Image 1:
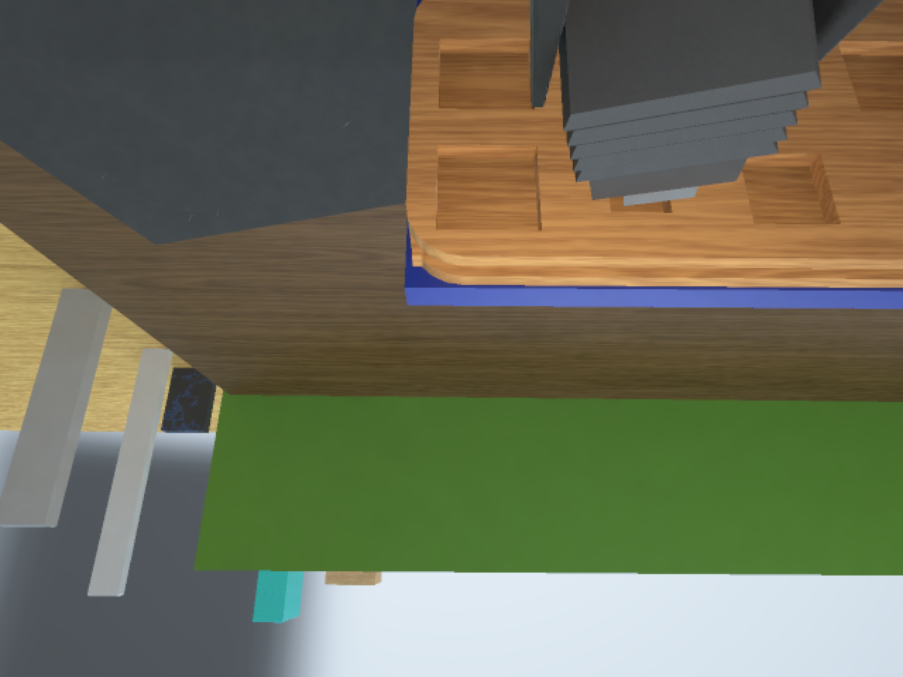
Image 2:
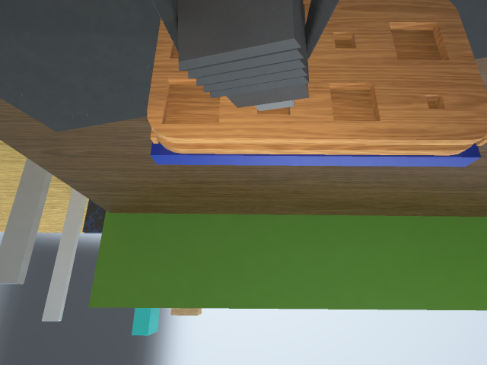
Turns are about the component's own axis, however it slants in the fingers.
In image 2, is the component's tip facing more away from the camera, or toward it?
away
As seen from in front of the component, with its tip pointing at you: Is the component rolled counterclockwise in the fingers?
no
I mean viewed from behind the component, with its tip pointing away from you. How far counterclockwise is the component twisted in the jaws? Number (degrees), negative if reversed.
2.5
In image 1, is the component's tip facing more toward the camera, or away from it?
away
